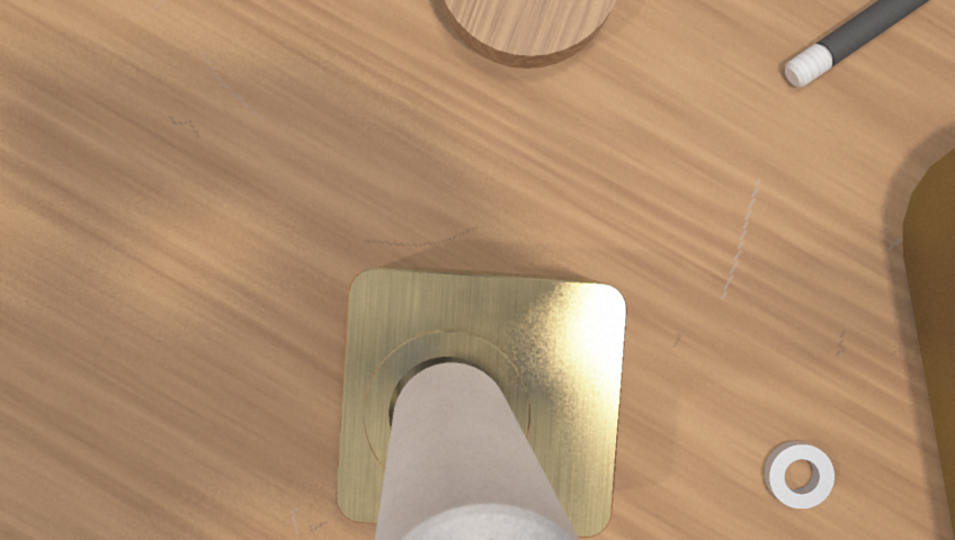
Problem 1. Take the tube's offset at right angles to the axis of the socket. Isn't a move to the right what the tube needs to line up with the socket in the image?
No

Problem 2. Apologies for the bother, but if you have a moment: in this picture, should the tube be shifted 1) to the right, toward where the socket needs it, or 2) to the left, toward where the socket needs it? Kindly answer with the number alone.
2

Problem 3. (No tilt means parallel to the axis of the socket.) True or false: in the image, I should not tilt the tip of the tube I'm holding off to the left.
True

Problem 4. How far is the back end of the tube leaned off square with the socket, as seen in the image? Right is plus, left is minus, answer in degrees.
4.3°
